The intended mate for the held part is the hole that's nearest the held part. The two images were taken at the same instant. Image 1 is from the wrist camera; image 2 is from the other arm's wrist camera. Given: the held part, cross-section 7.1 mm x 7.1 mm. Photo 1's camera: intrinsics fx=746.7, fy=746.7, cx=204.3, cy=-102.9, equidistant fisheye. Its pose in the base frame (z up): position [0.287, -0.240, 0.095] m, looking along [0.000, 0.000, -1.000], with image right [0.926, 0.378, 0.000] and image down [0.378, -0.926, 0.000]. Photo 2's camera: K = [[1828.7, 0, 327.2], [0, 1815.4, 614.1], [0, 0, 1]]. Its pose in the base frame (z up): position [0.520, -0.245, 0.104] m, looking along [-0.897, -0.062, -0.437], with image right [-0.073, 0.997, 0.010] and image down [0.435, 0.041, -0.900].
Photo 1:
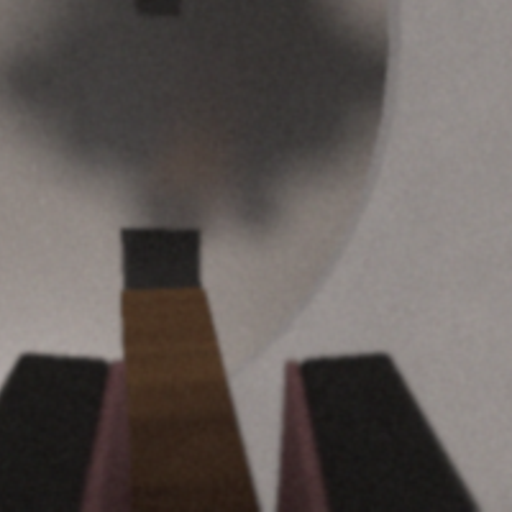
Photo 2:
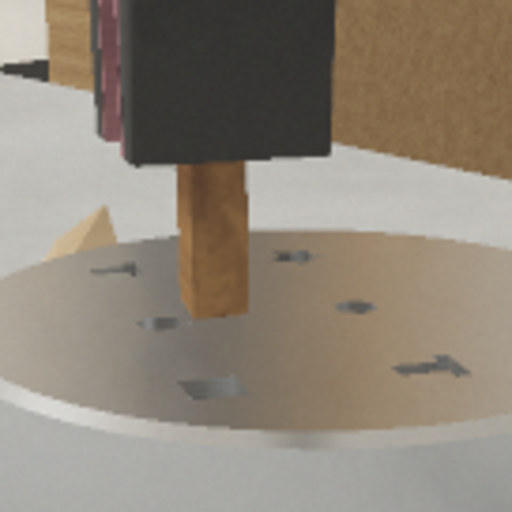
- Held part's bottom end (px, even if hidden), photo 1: (163, 320)
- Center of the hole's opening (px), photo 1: (161, 263)
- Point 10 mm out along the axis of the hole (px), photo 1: (155, 315)
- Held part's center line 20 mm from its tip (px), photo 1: (186, 484)
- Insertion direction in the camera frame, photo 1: [0.00, 0.00, 1.00]
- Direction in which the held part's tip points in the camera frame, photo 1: [-0.12, -0.03, 0.99]
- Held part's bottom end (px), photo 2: (214, 307)
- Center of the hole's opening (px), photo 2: (214, 387)
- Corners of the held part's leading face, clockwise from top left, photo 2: (184, 301), (231, 295), (244, 314), (196, 320)
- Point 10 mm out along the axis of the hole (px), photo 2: (212, 313)
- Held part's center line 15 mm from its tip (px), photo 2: (211, 194)
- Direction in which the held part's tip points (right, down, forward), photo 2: [-0.01, 0.84, 0.55]
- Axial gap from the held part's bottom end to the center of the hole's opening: 10.9 mm
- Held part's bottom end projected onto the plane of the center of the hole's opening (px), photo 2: (215, 389)
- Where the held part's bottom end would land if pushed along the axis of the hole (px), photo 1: (168, 263)
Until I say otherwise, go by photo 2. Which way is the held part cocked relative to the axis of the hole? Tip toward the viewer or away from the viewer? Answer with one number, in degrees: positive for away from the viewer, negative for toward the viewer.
+7
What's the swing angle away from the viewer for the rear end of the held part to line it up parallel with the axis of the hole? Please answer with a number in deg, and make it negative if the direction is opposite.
+7
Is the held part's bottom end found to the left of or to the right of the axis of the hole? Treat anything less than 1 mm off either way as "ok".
ok
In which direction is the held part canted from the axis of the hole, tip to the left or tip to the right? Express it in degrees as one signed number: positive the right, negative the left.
0
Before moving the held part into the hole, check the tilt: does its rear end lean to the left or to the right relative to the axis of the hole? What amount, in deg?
0°
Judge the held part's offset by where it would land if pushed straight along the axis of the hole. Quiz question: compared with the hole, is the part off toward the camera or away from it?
Toward it
